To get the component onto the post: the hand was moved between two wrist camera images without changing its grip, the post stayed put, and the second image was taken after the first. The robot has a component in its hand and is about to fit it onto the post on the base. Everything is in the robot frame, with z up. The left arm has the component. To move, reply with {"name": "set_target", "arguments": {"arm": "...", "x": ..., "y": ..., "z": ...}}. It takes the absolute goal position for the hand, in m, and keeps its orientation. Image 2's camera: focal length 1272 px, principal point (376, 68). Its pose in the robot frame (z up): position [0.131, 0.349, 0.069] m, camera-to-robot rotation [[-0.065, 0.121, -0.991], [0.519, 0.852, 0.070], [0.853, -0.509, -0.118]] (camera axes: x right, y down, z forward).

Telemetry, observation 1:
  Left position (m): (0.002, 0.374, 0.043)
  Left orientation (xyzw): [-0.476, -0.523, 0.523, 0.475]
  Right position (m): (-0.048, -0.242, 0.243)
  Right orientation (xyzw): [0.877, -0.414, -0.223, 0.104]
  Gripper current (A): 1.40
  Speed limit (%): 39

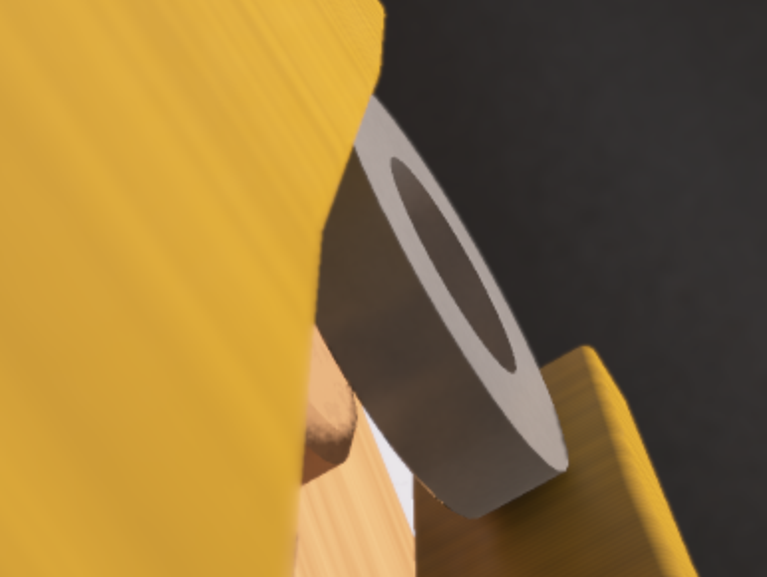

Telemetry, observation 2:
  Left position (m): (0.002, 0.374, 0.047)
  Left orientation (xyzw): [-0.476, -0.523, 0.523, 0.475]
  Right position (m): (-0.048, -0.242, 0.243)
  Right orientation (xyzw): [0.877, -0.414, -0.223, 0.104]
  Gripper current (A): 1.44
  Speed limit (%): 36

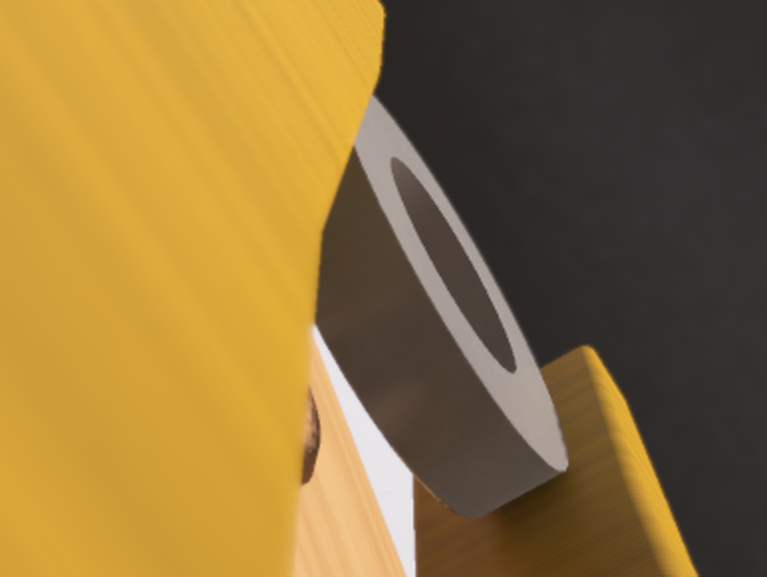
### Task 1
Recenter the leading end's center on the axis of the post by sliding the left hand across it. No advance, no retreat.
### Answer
{"name": "set_target", "arguments": {"arm": "left", "x": 0.002, "y": 0.374, "z": 0.047}}

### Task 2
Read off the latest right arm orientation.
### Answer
[0.877, -0.414, -0.223, 0.104]

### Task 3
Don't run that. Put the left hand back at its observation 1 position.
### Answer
{"name": "set_target", "arguments": {"arm": "left", "x": 0.002, "y": 0.374, "z": 0.043}}
